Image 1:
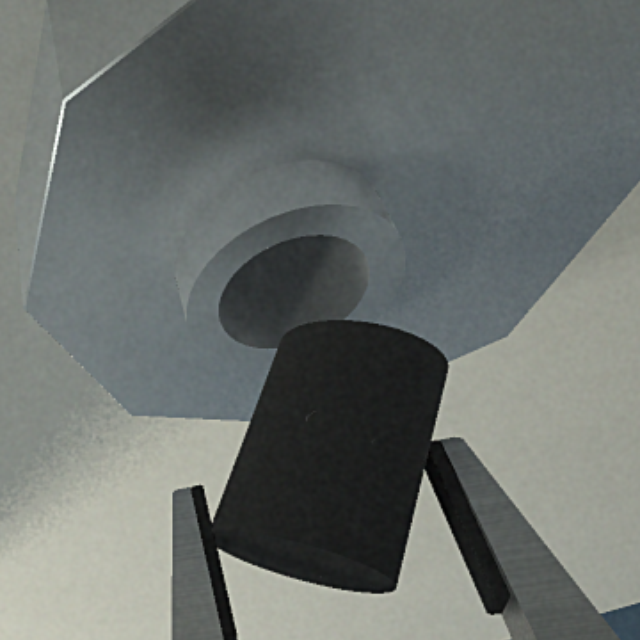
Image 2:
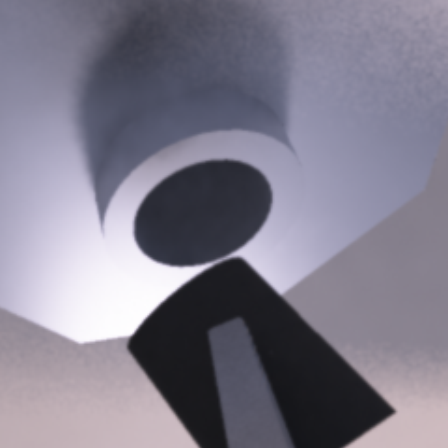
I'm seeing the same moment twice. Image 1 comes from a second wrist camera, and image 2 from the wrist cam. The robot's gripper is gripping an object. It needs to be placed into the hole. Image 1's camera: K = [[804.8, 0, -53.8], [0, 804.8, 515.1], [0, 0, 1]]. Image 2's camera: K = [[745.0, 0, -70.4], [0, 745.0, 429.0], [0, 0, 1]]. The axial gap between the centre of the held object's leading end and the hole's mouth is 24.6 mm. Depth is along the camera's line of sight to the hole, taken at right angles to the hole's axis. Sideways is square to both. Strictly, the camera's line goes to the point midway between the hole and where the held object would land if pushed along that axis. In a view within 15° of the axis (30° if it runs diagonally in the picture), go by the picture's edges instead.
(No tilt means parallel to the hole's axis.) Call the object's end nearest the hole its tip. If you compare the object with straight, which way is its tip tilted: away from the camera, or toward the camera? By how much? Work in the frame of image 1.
Toward the camera, 11 degrees
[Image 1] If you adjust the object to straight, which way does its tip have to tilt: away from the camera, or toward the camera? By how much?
Away from the camera, 11 degrees
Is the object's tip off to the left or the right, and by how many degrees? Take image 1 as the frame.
The right, 32°
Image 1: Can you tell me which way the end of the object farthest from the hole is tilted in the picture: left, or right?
Left
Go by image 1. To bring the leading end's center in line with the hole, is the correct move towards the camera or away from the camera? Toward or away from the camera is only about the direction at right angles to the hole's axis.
away
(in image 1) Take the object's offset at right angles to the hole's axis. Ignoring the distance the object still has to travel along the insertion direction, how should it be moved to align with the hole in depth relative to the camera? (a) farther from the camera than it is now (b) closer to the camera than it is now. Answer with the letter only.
a
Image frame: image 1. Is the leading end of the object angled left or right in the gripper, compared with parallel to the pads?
right
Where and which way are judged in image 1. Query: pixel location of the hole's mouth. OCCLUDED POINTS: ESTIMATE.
(292, 296)
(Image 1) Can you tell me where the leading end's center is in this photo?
(360, 358)
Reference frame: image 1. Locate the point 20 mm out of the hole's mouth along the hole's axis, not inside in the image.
(320, 372)
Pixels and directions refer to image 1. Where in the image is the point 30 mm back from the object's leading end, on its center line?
(306, 530)
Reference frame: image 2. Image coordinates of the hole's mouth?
(201, 217)
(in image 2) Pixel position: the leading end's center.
(184, 306)
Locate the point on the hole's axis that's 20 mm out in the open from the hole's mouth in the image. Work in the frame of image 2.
(224, 287)
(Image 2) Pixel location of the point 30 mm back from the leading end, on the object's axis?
(296, 437)
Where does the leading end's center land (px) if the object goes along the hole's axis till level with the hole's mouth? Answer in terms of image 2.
(160, 218)
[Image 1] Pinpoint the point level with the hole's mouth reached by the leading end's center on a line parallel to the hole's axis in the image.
(319, 261)
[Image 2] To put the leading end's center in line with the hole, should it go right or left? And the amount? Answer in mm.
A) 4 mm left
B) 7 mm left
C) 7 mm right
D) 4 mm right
C
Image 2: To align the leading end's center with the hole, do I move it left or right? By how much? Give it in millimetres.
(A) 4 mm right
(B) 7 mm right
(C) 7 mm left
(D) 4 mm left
B
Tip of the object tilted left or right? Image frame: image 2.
Left
